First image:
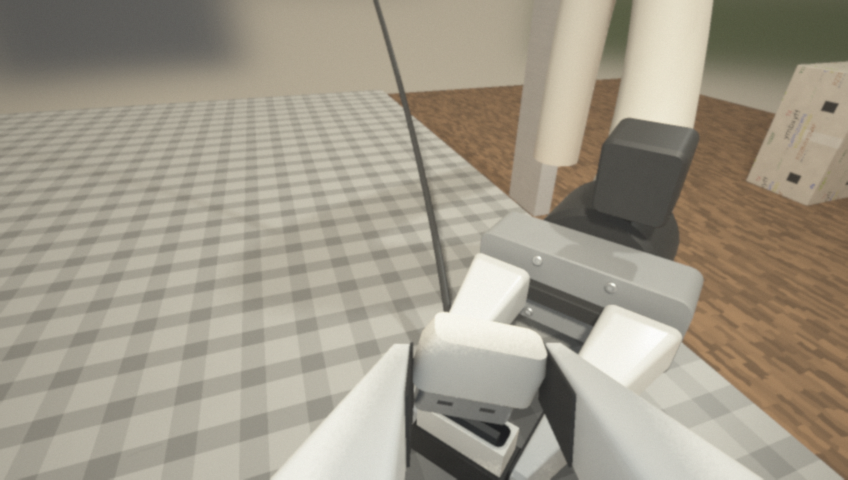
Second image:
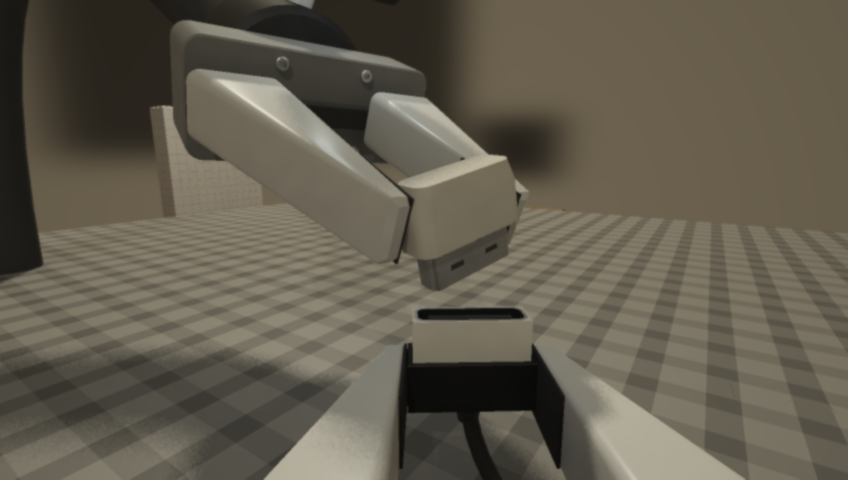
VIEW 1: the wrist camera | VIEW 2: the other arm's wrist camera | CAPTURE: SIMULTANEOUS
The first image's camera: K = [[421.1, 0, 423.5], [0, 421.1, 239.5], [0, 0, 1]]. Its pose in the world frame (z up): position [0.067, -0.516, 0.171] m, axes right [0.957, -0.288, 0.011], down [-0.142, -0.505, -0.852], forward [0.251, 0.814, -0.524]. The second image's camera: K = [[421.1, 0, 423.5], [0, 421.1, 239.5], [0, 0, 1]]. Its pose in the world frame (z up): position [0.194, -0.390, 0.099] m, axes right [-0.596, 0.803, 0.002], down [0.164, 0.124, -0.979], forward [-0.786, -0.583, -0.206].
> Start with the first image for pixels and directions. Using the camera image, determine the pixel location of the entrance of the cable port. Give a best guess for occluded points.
(466, 415)

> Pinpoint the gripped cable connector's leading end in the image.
(460, 406)

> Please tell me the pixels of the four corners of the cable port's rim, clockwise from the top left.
(436, 385), (513, 429), (501, 450), (422, 402)

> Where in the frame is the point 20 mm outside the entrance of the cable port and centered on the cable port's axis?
(470, 371)

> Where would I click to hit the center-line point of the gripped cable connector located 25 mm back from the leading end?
(488, 340)

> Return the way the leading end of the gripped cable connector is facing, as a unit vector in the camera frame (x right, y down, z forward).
[-0.24, 0.85, 0.46]

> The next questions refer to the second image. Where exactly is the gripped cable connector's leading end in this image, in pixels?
(466, 268)

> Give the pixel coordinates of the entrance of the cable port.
(470, 313)

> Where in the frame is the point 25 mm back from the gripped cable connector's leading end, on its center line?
(455, 177)

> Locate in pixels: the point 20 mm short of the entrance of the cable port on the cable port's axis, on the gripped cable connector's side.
(471, 238)

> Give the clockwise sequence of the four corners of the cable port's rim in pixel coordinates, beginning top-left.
(417, 308), (518, 307), (526, 319), (417, 320)

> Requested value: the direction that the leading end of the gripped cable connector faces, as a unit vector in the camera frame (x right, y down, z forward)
[0.15, 0.91, 0.38]

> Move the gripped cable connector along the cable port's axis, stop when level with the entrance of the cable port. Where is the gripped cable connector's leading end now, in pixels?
(465, 306)

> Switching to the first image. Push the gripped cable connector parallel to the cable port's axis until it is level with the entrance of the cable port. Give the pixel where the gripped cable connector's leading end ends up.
(458, 429)

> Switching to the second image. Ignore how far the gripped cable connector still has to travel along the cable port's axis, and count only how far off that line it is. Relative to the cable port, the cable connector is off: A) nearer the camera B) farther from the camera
B

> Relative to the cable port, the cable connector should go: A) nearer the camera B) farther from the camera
A

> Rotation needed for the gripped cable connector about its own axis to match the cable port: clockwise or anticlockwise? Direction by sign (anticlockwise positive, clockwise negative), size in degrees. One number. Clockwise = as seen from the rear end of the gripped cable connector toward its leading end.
-34

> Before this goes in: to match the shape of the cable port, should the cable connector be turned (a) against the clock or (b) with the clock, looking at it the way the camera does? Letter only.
b

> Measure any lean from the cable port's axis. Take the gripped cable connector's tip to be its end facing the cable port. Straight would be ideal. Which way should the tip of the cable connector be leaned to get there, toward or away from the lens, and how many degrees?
Toward the lens, 12°

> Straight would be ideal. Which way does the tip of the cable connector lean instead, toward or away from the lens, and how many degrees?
Away from the lens, 12°

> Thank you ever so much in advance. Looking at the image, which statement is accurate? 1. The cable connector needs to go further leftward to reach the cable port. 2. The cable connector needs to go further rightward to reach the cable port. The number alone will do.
2

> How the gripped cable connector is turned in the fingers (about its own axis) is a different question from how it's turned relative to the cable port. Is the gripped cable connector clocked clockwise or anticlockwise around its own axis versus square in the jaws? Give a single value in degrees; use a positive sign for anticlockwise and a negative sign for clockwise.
1

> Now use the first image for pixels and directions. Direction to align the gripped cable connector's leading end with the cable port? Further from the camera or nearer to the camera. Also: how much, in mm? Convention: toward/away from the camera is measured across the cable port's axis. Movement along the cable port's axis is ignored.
Further, 5.0 mm
